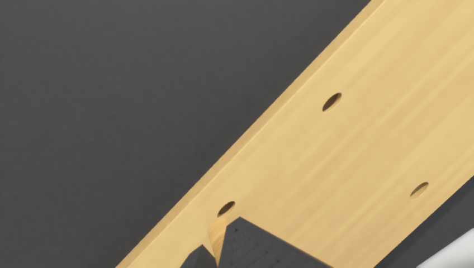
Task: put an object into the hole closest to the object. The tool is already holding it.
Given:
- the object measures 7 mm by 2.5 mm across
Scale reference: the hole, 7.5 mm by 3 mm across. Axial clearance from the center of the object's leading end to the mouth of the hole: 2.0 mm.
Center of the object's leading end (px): [216, 224]
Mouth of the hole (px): [226, 210]
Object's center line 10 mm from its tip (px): [221, 236]
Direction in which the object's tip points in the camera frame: [-0.19, -0.08, 0.98]
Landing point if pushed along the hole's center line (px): [216, 221]
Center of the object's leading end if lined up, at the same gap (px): [226, 213]
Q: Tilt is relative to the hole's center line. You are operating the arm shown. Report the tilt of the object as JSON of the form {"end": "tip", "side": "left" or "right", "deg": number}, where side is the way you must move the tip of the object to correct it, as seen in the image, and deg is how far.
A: {"end": "tip", "side": "right", "deg": 8}
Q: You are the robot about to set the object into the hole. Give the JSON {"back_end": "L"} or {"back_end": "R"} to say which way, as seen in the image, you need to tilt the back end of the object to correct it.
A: {"back_end": "L"}
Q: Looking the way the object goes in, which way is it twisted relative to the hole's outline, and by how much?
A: Clockwise, 9°
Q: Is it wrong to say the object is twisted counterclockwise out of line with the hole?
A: Yes
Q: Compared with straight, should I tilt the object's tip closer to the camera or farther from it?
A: Closer to the camera.
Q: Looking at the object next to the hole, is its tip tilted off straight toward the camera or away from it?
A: Its tip is tilted off away from the camera.
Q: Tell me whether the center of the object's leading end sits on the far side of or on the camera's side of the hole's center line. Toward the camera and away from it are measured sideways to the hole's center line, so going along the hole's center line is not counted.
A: Far side
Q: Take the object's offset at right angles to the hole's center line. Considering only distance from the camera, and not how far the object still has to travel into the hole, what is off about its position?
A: It is too far from the camera
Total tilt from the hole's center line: 11°
